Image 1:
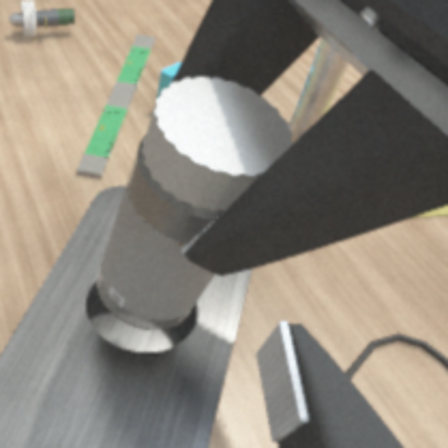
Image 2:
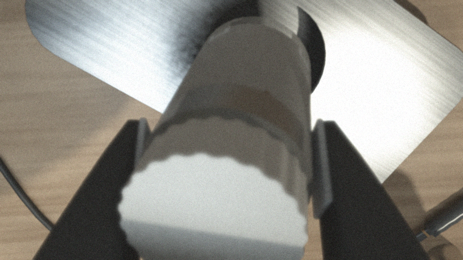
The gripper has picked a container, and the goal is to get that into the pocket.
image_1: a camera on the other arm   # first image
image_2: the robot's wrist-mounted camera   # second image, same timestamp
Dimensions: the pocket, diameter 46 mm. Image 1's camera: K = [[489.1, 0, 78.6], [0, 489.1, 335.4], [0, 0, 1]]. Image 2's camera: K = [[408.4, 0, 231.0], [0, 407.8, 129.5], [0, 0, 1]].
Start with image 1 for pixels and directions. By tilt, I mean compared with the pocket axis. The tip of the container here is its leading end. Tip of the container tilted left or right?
Left

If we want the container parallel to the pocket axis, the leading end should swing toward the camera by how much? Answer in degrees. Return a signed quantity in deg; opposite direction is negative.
6

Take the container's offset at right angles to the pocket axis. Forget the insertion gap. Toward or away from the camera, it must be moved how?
Away from the camera

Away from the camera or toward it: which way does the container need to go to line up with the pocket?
away
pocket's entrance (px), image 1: [141, 305]
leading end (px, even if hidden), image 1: [144, 289]
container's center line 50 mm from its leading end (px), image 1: [191, 193]
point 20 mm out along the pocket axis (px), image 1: [148, 271]
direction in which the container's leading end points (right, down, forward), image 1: [-0.15, 0.47, 0.87]
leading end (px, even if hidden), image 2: [254, 69]
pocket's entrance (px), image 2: [264, 61]
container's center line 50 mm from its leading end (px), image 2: [230, 156]
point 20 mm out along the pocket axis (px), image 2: [268, 80]
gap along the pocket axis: 15.0 mm
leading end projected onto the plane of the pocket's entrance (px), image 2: [252, 56]
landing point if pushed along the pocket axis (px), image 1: [140, 314]

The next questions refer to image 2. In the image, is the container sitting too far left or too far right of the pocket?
Left

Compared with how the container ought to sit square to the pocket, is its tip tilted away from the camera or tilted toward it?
Toward it

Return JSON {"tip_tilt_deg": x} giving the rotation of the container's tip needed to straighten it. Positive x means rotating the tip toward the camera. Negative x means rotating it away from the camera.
{"tip_tilt_deg": -3}
